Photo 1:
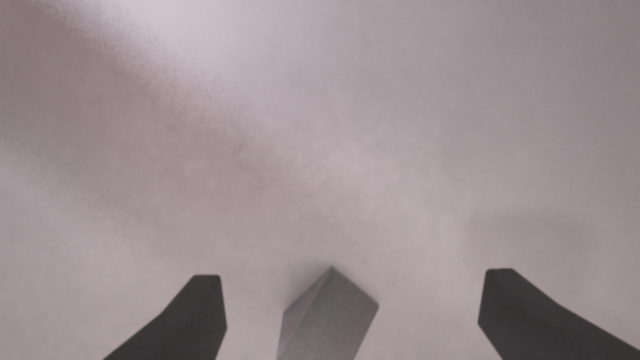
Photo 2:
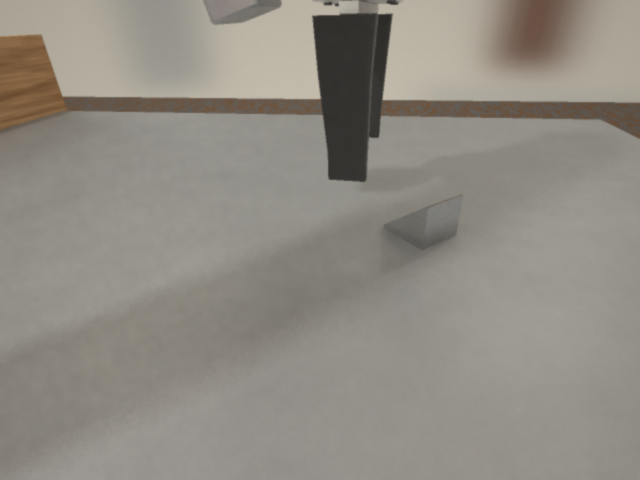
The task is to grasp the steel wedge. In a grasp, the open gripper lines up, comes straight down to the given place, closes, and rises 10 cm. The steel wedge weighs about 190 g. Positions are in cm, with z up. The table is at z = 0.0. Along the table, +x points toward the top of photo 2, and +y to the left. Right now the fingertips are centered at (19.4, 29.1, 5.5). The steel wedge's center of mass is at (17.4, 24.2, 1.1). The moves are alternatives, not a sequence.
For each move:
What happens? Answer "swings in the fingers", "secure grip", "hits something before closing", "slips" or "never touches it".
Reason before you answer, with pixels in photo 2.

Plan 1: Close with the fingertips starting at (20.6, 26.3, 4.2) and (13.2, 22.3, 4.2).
Open fingertips: (393, 164) and (483, 206)
Their height above the table: 4.2 cm
Way in: clear.
Between the pads: nothing. They close 1.0 cm short of it.
Answer: never touches it

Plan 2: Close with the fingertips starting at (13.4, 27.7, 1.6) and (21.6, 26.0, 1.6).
Open fingertips: (385, 245) and (392, 192)
Their height above the table: 1.6 cm
Way in: clear.
The fingers overlap it by 0.4 cm from their tips.
They meet a corner or a slope.
That's too steep for friction to hold.
Answer: slips
